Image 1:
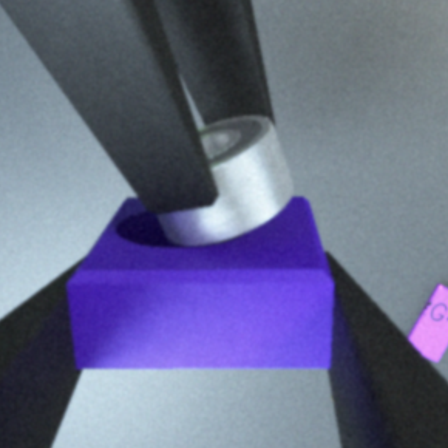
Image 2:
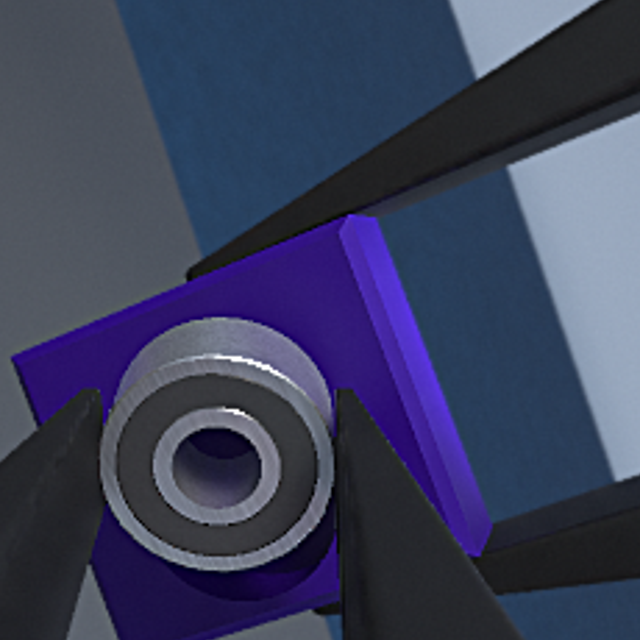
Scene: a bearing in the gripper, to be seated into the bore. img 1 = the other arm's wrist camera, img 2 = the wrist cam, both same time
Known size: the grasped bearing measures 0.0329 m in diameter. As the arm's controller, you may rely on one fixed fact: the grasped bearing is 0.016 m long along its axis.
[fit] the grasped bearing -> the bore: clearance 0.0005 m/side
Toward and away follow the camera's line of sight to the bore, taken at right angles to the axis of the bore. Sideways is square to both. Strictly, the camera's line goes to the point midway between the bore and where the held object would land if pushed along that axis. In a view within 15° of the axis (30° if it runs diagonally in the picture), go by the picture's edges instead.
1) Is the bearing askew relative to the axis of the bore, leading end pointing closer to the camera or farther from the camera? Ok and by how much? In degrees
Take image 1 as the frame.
7° farther
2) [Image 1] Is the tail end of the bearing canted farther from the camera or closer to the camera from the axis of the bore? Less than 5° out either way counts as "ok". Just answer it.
Closer
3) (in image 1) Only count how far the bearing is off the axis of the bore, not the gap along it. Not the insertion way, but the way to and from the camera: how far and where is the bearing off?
5.8 mm too close to the camera
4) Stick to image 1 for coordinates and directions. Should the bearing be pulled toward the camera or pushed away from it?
pushed
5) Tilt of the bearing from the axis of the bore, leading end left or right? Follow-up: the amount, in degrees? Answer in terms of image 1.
20° right
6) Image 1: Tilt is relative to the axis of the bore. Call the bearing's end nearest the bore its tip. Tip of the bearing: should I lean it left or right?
Left.
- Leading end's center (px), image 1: (228,207)
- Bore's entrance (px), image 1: (183,225)
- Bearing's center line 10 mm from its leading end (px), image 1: (213,170)
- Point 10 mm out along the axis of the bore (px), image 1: (181,186)
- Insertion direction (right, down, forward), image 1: [0.01, 0.93, 0.36]
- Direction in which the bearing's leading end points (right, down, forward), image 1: [0.34, 0.82, 0.46]
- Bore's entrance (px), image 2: (235,496)
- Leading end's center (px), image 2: (223,421)
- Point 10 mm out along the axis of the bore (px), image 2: (214,510)
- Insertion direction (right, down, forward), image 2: [0.28, -0.11, 0.95]
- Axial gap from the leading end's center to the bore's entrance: 0.0060 m
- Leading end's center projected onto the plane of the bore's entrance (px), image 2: (236,416)
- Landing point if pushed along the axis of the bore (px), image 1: (229,231)
